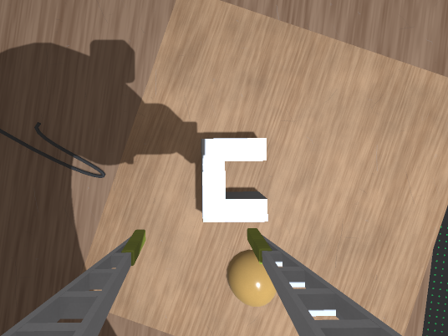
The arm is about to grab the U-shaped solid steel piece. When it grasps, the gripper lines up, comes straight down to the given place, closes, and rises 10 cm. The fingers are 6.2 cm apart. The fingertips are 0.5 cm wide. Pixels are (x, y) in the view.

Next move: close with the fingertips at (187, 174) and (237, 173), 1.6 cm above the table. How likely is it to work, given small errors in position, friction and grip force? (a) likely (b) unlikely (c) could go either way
a
